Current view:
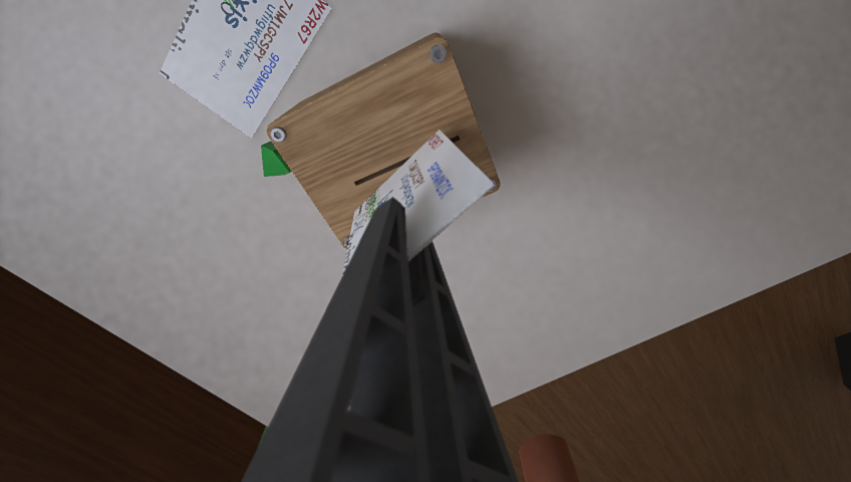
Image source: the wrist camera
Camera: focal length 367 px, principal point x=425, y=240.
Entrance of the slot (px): x=405, y=161
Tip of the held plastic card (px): x=396, y=172
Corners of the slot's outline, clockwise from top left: x=353, y=181, x=458, y=135, x=460, y=139, x=356, y=186
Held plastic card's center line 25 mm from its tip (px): x=398, y=188
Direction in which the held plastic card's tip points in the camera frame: [-0.11, -0.41, 0.90]
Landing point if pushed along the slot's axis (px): x=397, y=164
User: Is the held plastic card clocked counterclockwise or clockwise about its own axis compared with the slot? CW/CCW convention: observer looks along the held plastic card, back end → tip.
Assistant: Counterclockwise
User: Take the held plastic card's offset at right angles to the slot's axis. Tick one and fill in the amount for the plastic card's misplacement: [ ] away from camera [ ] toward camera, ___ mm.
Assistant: Away from camera, 2.2 mm
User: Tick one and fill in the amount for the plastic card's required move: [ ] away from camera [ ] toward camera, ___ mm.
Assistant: Toward camera, 2.2 mm
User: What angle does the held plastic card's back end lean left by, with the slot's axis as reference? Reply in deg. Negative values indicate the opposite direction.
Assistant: -4.5
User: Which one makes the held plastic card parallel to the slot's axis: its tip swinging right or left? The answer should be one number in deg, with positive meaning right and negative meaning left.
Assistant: 4.5
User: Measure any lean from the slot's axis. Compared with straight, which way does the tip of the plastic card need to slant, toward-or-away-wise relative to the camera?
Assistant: Toward the camera
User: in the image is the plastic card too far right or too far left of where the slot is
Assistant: too far left
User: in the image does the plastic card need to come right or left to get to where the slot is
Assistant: right
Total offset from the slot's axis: 4.2 mm
